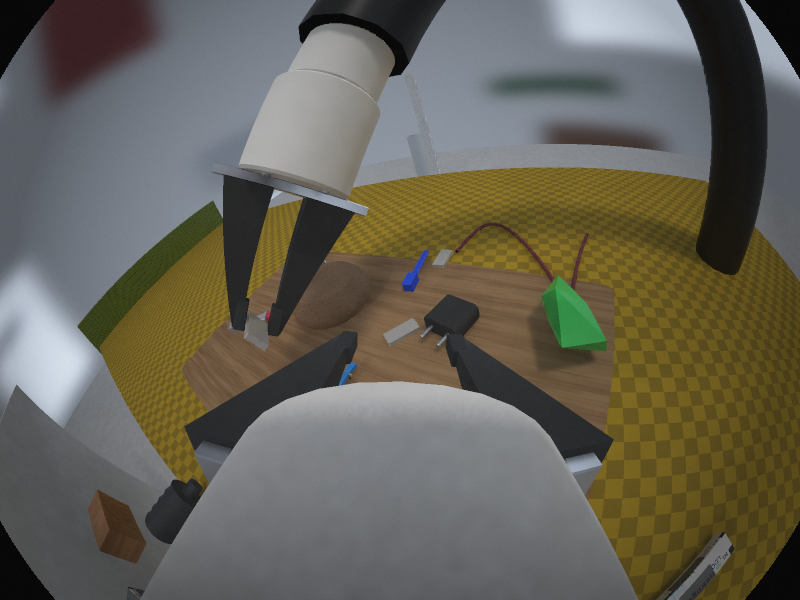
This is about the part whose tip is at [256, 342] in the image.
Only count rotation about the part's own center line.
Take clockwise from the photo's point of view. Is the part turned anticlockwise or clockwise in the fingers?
Clockwise
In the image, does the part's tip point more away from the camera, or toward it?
Toward
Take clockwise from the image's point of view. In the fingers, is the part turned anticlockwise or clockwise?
Clockwise
